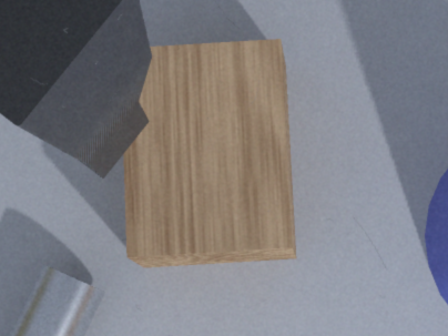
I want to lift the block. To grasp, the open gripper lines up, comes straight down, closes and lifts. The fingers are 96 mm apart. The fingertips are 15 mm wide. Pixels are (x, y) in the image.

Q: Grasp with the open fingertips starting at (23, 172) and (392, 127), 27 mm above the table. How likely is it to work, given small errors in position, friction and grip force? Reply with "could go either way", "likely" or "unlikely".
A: could go either way
